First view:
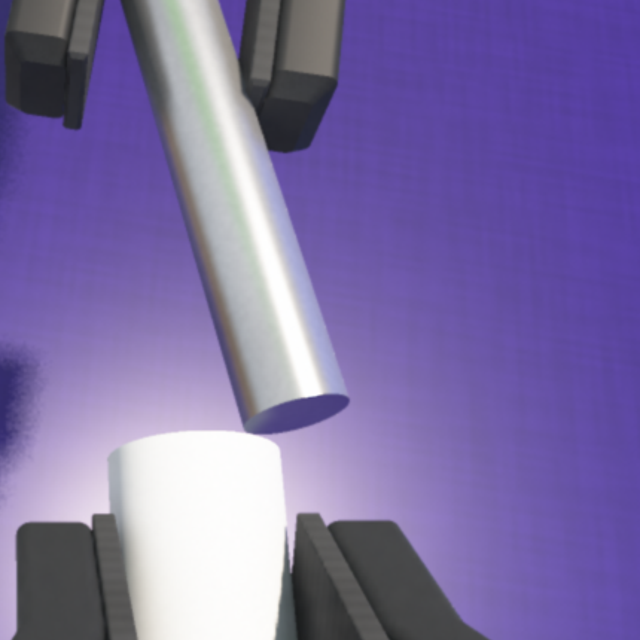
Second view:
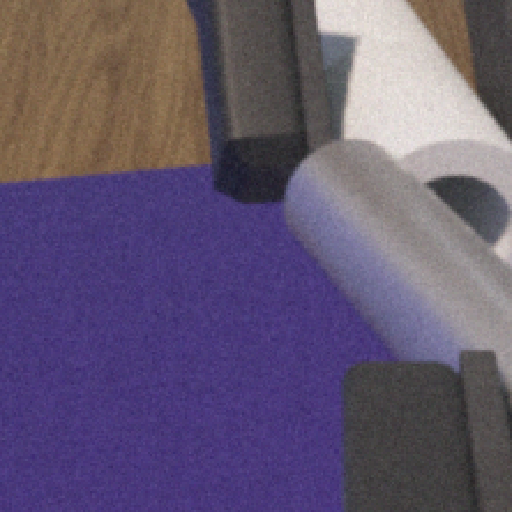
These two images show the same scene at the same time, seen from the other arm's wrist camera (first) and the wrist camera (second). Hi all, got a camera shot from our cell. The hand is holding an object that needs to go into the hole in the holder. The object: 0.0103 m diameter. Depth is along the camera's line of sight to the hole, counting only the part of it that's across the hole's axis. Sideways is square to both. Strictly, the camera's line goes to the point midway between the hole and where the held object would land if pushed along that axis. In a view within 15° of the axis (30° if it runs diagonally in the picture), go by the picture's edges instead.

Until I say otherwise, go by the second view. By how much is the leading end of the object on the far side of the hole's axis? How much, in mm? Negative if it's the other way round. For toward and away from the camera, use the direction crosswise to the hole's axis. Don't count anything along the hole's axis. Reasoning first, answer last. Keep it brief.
The second view: leading end at [345, 199], hole at [451, 235]
The first view: leading end at [296, 415], hole at [192, 457]
Let g be the gap along the axis, d the offset away from the second view's camera, and s the offset to the right in the second view
s ≈ -6.2 mm
In the second view it looks -6.6 mm out along the axis: 0.48 g + 0.88 d + 0.04 s = -6.6
In the first view it looks 3.5 mm out along the axis: 0.96 g - 0.23 d + 0.16 s = 3.5
Solving: g = 2.6 mm, d = -8.6 mm
So: -8.6
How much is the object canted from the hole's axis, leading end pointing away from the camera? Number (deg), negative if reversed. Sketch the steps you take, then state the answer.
Leading end at [345, 199]
20 mm back along its center line: [451, 313]
If it were straight, that would be at [399, 315]
The difference has a component of 24.6 px further from the camera
At about 12.78 px/mm, that's 24.6 / 12.78 = 1.9 mm
Its back end leans asin(1.9 / 20) = 5° that way, so its leading end points nearer to the camera
So: -5
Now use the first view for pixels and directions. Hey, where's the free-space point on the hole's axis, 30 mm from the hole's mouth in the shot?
[175, 192]
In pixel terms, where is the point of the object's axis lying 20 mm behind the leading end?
[240, 234]
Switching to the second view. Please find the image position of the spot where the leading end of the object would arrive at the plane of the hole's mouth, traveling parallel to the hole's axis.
[339, 186]
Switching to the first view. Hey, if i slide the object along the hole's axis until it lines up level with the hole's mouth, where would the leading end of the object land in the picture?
[298, 441]
